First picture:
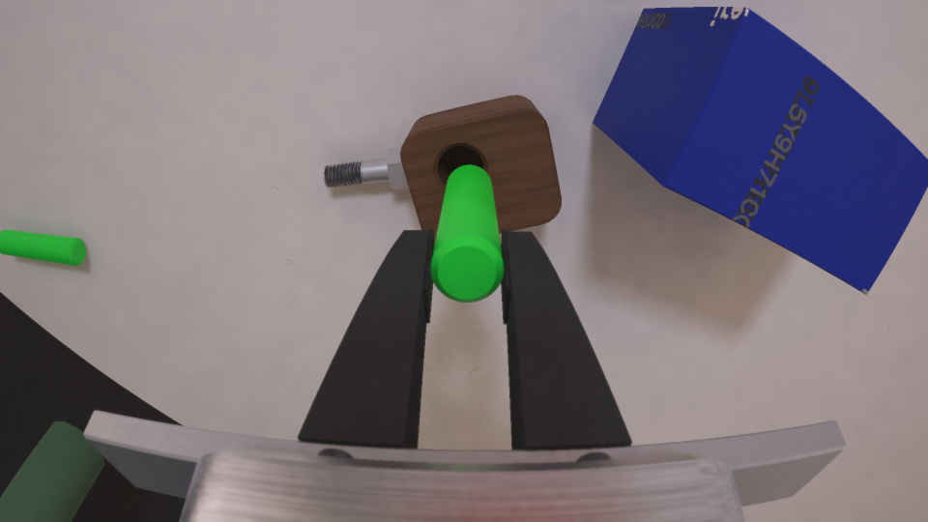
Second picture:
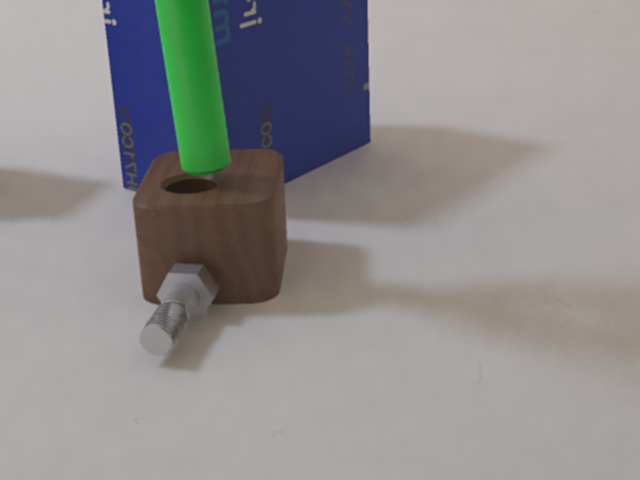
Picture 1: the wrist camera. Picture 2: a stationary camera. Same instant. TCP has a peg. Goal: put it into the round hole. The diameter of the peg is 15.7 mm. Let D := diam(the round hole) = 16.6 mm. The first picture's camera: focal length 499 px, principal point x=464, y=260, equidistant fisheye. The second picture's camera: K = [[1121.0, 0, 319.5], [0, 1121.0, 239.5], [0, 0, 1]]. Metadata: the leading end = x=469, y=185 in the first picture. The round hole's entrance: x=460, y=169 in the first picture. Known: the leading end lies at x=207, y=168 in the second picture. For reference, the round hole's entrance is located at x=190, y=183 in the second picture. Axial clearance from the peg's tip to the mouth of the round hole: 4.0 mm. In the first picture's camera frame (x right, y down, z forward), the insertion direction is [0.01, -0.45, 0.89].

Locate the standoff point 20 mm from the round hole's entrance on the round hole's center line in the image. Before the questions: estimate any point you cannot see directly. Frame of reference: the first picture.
x=459, y=187
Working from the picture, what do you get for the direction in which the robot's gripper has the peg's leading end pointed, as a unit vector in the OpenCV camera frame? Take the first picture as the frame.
[0.02, -0.39, 0.92]
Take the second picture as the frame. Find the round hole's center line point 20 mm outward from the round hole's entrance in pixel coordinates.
x=185, y=123
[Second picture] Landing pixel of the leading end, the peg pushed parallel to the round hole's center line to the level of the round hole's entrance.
x=208, y=180
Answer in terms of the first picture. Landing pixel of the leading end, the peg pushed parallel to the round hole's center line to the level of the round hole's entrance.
x=469, y=182
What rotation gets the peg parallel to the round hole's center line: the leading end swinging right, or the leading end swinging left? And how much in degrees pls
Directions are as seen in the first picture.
0°
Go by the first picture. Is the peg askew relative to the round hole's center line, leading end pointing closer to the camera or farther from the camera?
Farther
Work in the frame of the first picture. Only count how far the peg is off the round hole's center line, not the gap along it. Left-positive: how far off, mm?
-3.2 mm
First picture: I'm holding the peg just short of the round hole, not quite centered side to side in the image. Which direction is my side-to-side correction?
Leftward.
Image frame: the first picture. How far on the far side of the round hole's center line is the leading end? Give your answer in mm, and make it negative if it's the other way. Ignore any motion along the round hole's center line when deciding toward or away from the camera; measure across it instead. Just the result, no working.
4.6
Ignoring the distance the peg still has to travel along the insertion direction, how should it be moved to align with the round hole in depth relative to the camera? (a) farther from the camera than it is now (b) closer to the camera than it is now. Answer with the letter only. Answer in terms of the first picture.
b
